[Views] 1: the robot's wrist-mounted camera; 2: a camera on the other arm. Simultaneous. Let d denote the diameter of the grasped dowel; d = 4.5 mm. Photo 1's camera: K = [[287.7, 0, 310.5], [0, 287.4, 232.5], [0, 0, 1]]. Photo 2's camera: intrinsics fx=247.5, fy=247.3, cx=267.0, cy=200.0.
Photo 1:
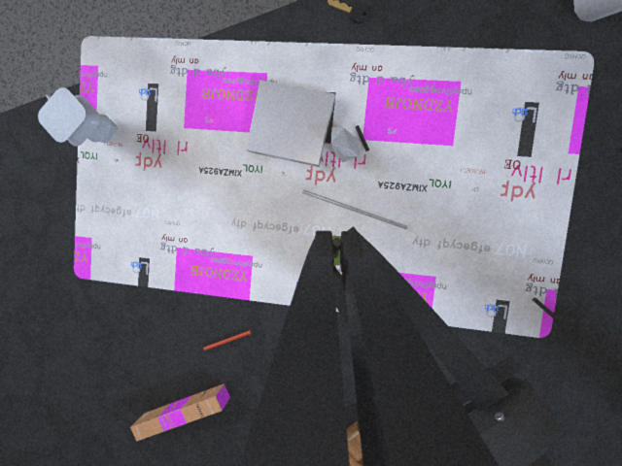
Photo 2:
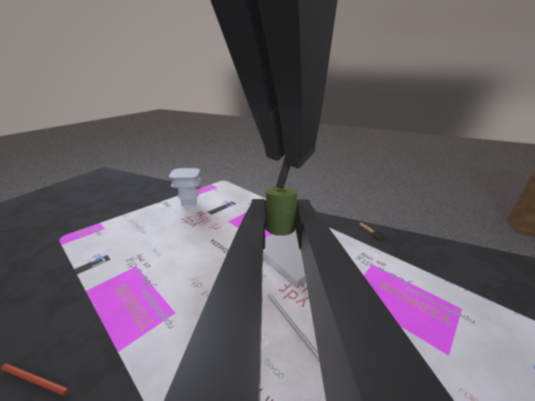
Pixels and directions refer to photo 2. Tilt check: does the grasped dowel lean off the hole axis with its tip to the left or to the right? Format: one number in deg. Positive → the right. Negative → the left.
-15
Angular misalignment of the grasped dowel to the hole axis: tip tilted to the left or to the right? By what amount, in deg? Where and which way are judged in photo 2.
15° left
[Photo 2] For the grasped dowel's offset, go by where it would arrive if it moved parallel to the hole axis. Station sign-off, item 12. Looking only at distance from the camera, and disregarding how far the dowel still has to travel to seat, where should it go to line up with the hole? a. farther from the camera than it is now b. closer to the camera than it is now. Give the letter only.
a
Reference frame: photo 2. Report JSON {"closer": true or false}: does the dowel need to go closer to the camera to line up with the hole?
{"closer": false}
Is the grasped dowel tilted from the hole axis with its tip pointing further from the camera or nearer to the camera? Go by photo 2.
Nearer
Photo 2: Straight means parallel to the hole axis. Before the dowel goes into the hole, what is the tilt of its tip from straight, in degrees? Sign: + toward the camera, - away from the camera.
+5°
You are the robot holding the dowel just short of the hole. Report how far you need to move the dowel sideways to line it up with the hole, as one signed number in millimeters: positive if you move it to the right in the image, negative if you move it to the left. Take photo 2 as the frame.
+1 mm
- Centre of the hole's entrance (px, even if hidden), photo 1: (334, 250)
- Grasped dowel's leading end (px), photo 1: (334, 254)
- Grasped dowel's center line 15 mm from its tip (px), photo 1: (335, 248)
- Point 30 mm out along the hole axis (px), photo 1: (326, 250)
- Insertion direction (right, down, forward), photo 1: [0.22, 0.06, 0.97]
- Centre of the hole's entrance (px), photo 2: (281, 190)
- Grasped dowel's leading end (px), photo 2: (279, 187)
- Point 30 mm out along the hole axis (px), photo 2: (283, 136)
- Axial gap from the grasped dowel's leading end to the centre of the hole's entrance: 2 mm
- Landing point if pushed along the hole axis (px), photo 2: (279, 191)
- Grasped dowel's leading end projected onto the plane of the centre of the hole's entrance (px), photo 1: (335, 254)
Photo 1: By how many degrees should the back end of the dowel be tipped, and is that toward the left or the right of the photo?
10°, toward the left.
